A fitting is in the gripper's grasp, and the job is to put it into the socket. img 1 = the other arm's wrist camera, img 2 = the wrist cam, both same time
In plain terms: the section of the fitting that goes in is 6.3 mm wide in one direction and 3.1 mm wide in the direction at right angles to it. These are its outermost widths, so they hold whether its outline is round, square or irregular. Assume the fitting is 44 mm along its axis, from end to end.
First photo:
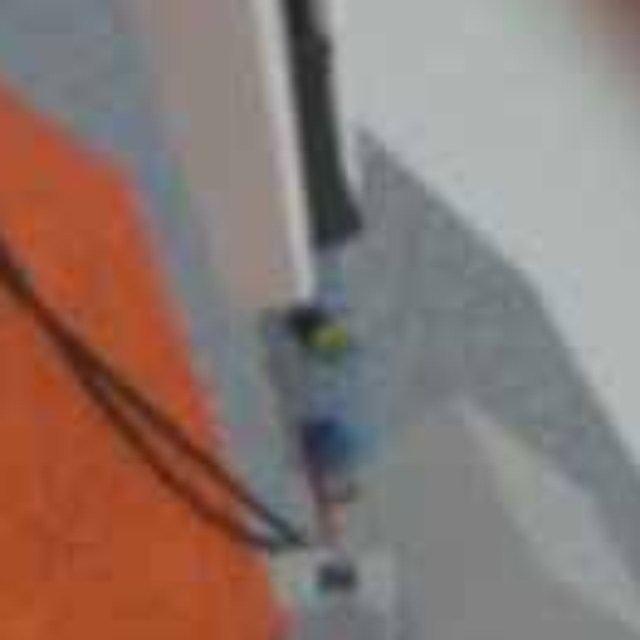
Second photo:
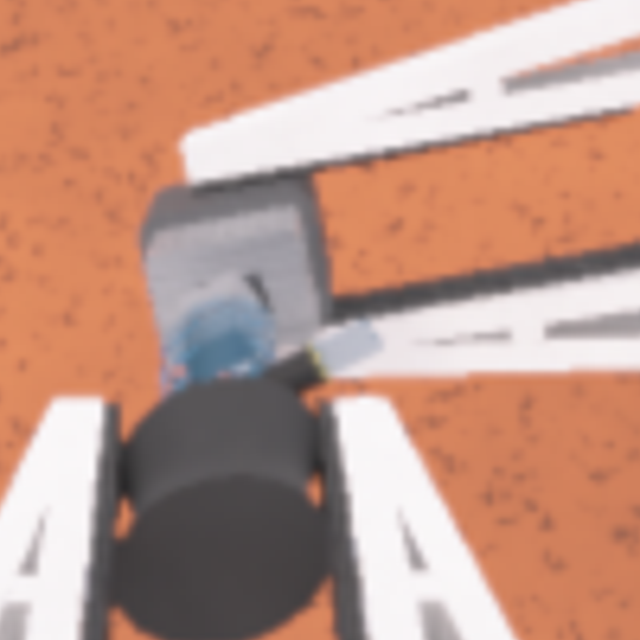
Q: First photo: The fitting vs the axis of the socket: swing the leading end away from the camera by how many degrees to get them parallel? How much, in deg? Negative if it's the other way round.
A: -2
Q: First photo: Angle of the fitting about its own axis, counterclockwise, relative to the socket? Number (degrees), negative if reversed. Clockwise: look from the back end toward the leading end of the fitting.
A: 17
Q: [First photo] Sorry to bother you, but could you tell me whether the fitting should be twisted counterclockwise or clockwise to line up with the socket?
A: Clockwise
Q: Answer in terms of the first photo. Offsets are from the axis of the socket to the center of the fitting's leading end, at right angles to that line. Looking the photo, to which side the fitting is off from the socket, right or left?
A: Right
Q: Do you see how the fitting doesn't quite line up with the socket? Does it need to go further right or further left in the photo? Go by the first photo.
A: It needs to go further left.
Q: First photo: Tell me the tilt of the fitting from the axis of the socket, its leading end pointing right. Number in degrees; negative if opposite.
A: 10
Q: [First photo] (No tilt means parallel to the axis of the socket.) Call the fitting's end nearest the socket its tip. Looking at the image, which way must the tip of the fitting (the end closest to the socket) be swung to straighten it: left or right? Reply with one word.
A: left
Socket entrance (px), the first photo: (337, 577)
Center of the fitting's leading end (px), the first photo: (348, 549)
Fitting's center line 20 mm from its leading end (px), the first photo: (307, 340)
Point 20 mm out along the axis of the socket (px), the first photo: (337, 364)
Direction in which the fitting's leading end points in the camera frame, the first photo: [0.18, 0.88, 0.44]
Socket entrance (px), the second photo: (230, 298)
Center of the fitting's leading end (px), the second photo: (216, 296)
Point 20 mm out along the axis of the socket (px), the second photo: (218, 362)
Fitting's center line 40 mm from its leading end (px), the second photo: (221, 535)
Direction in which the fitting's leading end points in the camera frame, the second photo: [0.01, -0.40, 0.92]
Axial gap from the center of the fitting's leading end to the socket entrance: 2.4 mm
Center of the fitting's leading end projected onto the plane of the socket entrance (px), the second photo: (218, 290)
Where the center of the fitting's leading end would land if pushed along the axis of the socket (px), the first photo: (347, 573)
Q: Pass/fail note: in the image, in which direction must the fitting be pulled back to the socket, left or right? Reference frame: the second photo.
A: Right
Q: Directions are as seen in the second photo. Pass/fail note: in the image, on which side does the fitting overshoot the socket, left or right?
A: Left
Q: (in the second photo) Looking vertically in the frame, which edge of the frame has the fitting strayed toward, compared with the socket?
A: The top edge
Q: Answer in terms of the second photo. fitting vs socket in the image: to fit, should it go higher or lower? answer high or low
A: low
